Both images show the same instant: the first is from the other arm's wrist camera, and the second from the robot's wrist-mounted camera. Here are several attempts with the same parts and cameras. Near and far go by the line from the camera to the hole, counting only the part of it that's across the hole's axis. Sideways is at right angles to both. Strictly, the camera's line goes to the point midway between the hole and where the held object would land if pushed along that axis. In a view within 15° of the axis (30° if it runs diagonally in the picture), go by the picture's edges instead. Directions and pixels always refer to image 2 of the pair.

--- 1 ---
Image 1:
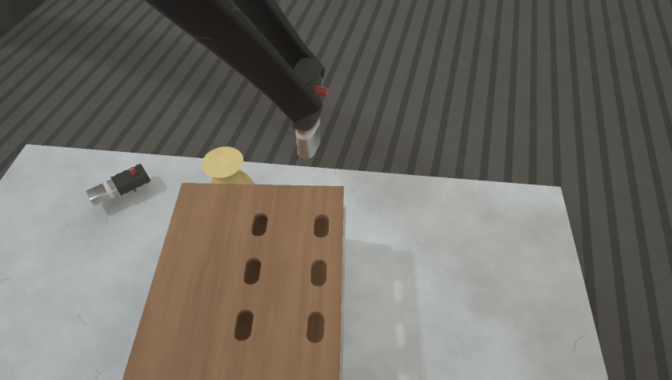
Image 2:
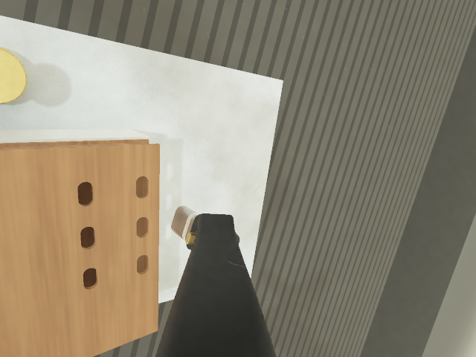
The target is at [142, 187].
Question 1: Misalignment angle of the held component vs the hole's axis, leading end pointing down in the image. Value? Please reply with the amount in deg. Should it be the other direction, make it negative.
1
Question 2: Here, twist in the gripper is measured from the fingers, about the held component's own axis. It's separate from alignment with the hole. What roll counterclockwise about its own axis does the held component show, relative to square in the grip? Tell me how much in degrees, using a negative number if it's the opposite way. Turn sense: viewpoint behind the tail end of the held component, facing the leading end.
-19
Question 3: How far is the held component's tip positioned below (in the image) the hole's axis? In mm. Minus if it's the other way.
-2.4
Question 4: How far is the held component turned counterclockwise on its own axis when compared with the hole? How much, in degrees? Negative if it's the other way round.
-18
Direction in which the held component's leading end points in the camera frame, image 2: [-0.60, -0.24, 0.76]
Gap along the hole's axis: 63.7 mm

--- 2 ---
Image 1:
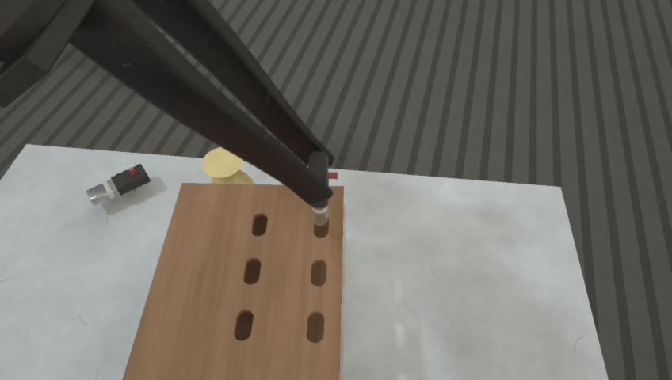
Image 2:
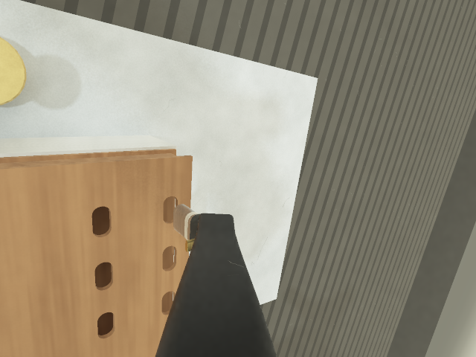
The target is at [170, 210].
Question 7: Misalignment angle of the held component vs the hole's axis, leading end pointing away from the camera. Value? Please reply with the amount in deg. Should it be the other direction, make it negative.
0
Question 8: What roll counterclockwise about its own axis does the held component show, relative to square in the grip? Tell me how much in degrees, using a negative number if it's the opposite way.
0
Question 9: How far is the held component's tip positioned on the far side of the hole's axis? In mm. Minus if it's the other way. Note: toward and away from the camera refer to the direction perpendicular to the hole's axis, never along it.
0.0
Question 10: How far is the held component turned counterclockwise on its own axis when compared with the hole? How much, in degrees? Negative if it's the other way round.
0
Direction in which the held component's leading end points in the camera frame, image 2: [-0.60, -0.26, 0.76]
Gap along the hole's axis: 11.0 mm

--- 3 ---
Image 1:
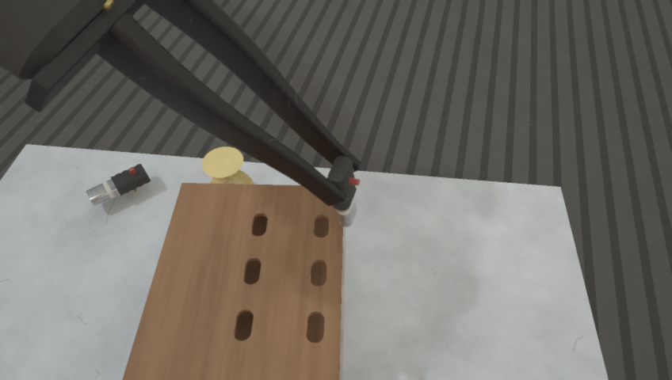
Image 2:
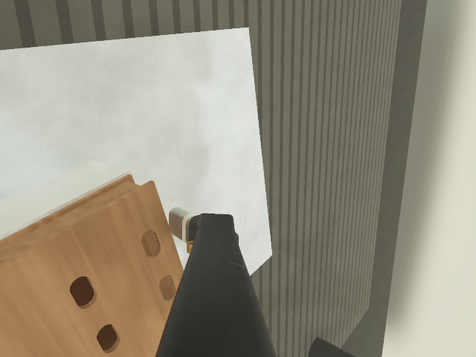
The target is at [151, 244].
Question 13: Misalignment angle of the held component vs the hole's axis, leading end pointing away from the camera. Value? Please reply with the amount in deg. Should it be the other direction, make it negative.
4
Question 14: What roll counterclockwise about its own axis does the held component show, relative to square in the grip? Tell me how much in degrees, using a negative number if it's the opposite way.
0
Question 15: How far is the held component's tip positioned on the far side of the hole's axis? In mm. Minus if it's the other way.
5.3
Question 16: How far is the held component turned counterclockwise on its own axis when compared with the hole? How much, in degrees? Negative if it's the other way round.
-18
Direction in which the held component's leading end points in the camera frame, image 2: [-0.67, -0.22, 0.71]
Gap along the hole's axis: 2.2 mm

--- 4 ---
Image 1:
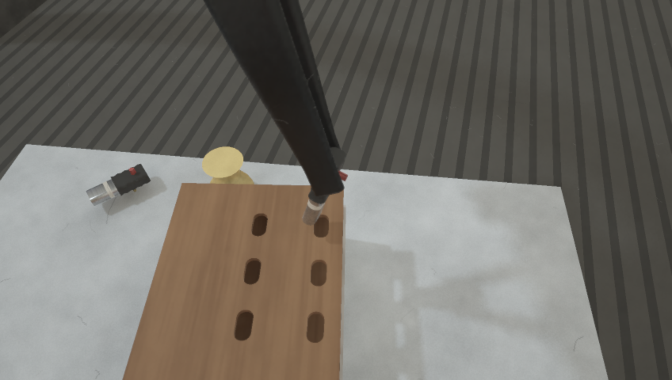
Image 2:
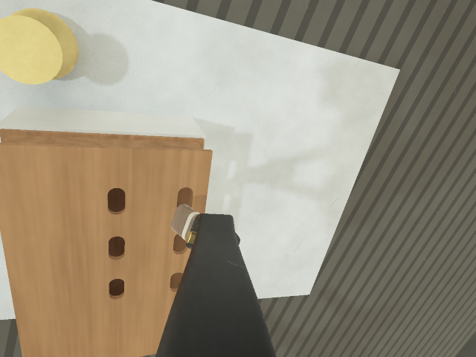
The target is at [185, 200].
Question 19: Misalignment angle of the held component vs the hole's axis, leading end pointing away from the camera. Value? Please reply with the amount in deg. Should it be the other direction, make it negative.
3
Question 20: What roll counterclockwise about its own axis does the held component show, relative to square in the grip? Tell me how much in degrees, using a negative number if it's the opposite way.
-21
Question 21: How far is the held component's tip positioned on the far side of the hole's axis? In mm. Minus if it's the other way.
0.7
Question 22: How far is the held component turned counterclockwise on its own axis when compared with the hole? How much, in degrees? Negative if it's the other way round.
-21
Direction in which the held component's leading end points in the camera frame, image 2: [-0.60, -0.26, 0.76]
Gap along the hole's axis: 13.5 mm

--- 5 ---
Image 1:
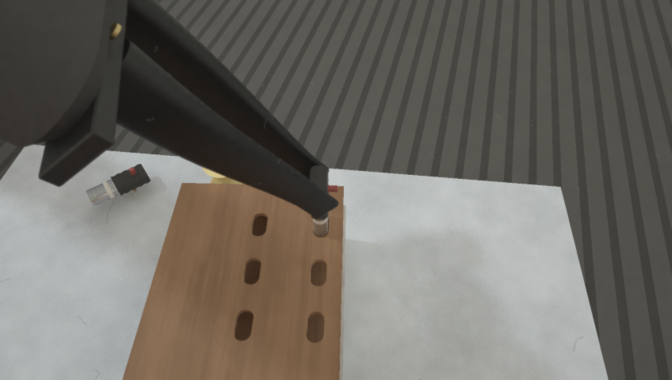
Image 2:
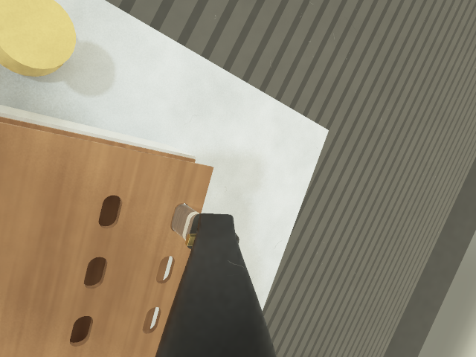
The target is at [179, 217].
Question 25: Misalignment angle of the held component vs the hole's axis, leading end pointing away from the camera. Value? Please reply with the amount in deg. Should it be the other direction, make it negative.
0
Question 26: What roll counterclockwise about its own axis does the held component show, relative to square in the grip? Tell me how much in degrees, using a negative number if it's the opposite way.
-15
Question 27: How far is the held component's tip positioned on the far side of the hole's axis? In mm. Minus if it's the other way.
-0.2
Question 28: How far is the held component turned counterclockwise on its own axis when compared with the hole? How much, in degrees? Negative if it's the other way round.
0
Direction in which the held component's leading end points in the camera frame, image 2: [-0.60, -0.26, 0.76]
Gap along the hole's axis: 0.1 mm
